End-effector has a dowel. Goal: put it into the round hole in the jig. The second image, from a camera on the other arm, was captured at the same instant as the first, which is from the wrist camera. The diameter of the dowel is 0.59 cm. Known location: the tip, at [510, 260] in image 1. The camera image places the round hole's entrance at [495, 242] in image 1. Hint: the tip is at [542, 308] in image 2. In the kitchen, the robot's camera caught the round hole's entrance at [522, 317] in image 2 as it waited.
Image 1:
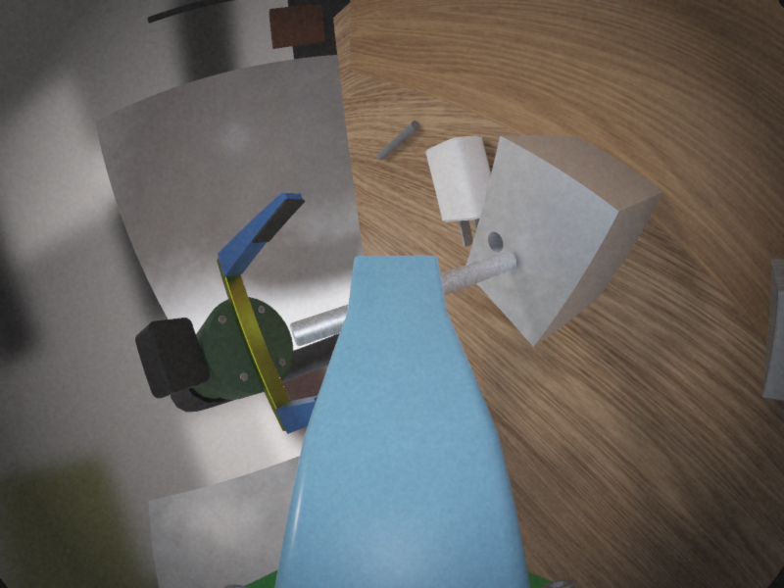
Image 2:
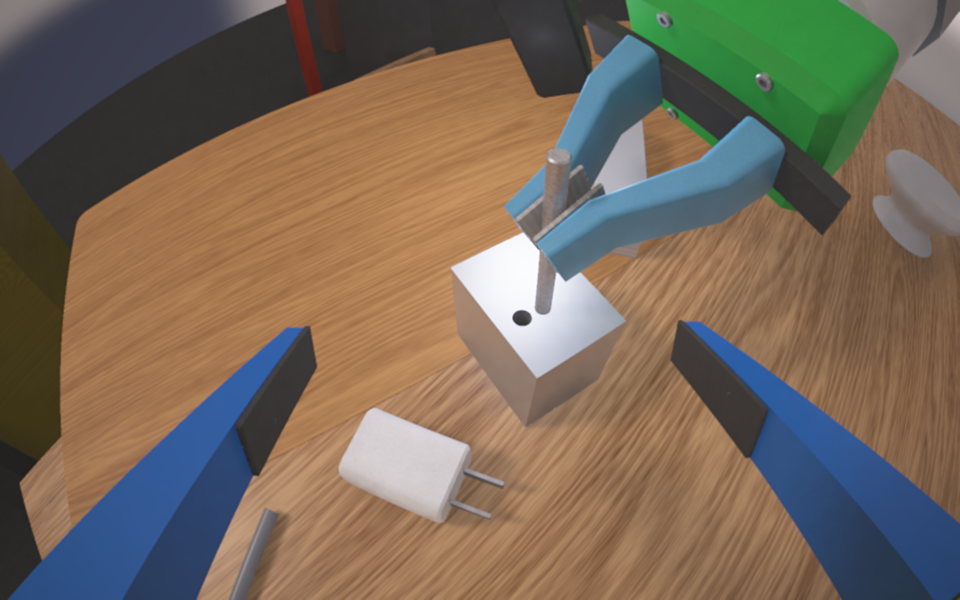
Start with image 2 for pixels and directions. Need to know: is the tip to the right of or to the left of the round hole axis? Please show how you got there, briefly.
Tip at [542, 308], round hole at [522, 317]
Gap along the axis ≈ 0.3 mm
Pushed straight in, it lands at [542, 309]
Its miss has a component of 18.8 px to the right
Scale that way ≈ 2.93 px/mm
Offset = 18.8 / 2.93 = 6.4 mm
=> Right
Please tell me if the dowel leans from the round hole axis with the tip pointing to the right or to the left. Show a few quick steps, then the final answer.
Tip at [542, 308]
50 mm back along its center line: [554, 204]
If it were straight, that would be at [561, 197]
The difference has a component of 5.9 px to the left
At about 3.91 px/mm, that's 5.9 / 3.91 = 1.5 mm
Its rear end leans asin(1.5 / 50) = 2° that way, so its tip points to the right
=> Right
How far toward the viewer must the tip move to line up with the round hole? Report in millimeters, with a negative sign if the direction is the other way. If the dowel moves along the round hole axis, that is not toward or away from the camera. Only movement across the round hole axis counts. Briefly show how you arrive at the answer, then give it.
Image 2: tip at [542, 308], round hole at [522, 317]
Image 1: tip at [510, 260], round hole at [495, 242]
Let g be the gap along the axis, d the offset away from image 2's camera, and s the offset to the right in image 2
s ≈ 6.4 mm
In image 2 it looks 4.0 mm out along the axis: 0.56 g + 0.83 d - 0.03 s = 4.0
In image 1 it looks -2.8 mm out along the axis: 0.74 g - 0.67 d + 0.05 s = -2.8
Solving: g = 0.2 mm, d = 4.9 mm
=> 4.9
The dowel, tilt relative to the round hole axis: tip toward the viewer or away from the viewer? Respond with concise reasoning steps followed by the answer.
Tip at [542, 308]
50 mm back along its center line: [554, 204]
If it were straight, that would be at [561, 197]
The difference has a component of 7.4 px toward the viewer
At about 2.53 px/mm, that's 7.4 / 2.53 = 2.9 mm
Its rear end leans asin(2.9 / 50) = 3° that way, so its tip points away from the viewer
=> Away
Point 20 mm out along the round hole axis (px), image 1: [446, 259]
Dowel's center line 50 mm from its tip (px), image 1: [356, 314]
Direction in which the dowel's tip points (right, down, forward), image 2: [0.06, 0.54, 0.84]
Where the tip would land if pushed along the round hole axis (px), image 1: [511, 259]
